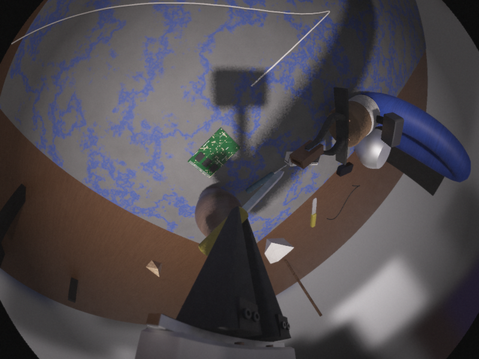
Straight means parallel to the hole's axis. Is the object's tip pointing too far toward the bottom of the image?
No
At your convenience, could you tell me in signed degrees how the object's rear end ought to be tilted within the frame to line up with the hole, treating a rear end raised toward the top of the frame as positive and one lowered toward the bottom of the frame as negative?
+9°
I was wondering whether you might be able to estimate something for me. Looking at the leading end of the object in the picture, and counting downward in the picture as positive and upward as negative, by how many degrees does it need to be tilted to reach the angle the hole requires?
+9°
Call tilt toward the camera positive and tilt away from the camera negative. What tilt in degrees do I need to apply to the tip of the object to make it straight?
+4°
